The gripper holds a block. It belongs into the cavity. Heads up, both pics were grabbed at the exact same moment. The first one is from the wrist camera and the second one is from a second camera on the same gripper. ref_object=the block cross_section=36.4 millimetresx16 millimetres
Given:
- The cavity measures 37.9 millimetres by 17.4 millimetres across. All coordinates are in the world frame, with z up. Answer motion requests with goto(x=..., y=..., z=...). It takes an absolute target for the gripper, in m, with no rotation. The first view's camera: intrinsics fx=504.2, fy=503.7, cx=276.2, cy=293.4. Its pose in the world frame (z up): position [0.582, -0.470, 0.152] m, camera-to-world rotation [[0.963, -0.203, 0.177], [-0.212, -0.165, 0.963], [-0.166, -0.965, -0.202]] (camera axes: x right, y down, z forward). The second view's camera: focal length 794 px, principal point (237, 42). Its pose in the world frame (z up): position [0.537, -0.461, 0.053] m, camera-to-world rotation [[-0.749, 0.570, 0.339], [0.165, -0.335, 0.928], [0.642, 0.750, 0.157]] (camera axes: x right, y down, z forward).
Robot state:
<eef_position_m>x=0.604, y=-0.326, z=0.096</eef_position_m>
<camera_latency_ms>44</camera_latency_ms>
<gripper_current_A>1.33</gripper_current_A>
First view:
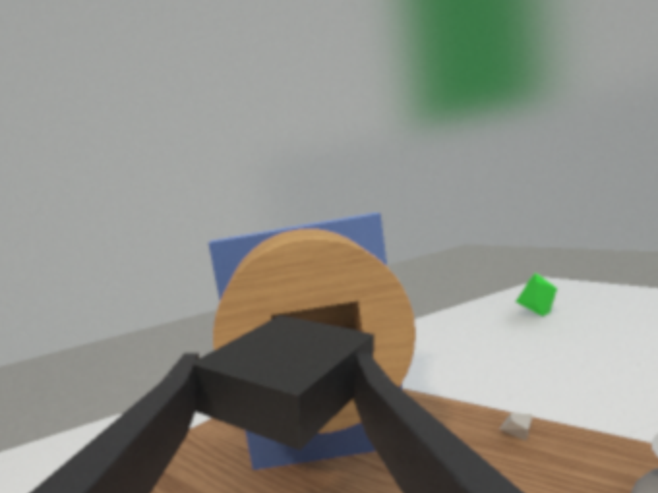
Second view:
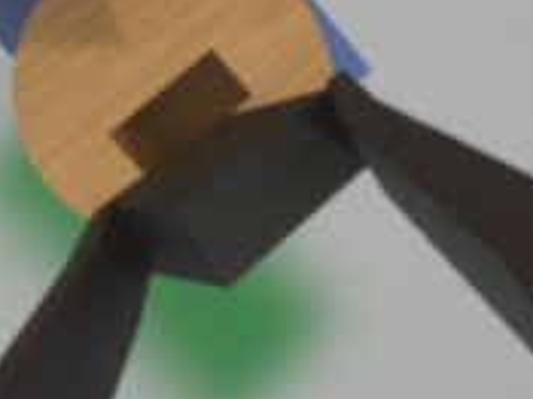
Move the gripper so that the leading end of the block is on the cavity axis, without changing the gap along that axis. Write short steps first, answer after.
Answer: Now at x=0.604, y=-0.326, z=0.096
Move by x=0.000, y=0.000, z=-0.005
x: 0.604 + 0.000 = 0.604
y: -0.326 + 0.000 = -0.326
z: 0.096 - 0.005 = 0.091
Final answer: goto(x=0.604, y=-0.326, z=0.091)
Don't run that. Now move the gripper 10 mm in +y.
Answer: goto(x=0.604, y=-0.316, z=0.096)
